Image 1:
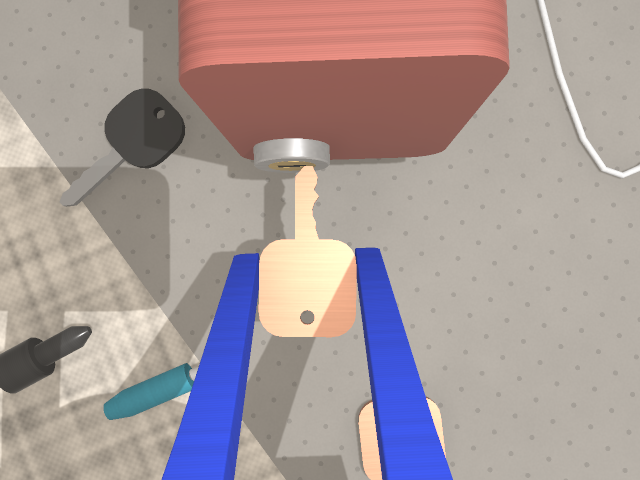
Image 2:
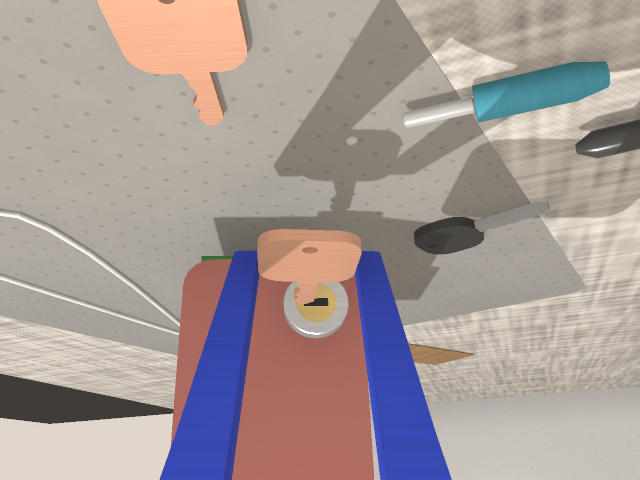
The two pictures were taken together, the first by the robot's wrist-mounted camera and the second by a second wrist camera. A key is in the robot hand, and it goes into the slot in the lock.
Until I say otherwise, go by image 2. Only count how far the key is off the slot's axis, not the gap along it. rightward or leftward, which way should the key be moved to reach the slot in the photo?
rightward
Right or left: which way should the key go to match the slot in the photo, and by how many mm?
Right, 4.6 mm
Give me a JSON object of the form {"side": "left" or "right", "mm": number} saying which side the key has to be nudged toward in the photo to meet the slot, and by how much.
{"side": "right", "mm": 4.6}
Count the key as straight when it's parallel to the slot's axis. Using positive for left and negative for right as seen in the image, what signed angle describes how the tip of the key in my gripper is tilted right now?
2°
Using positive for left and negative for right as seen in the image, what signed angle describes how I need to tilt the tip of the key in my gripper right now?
-2°
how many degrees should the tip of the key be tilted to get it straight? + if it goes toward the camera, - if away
-2°
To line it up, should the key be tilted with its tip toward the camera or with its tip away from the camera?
Tilt it 2° with its tip away from the camera.
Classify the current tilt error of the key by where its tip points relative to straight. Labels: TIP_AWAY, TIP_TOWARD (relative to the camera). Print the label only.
TIP_TOWARD
